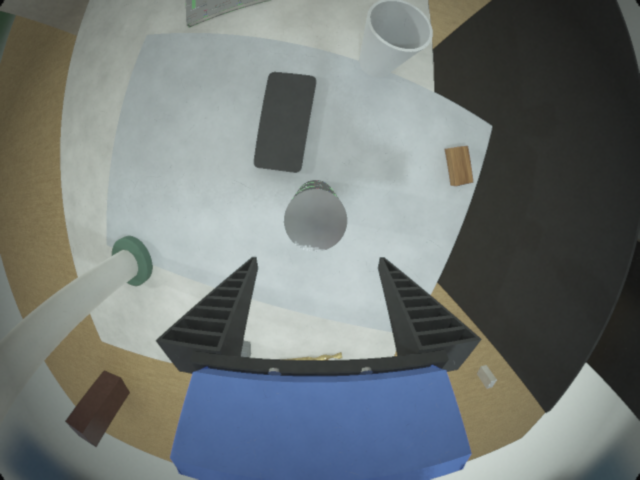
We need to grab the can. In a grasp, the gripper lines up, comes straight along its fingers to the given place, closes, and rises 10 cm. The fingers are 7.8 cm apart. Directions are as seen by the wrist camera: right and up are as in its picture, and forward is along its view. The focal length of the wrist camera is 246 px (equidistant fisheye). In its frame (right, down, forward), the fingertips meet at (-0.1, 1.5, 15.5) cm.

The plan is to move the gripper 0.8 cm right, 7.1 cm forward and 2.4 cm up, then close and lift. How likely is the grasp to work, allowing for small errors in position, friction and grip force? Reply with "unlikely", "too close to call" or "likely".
too close to call

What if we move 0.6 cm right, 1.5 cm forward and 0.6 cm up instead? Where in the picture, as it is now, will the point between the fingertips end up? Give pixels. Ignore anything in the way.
(326, 252)

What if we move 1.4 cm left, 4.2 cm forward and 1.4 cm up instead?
(300, 240)

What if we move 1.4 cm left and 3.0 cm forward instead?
(299, 259)

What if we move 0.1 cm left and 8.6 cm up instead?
(316, 133)
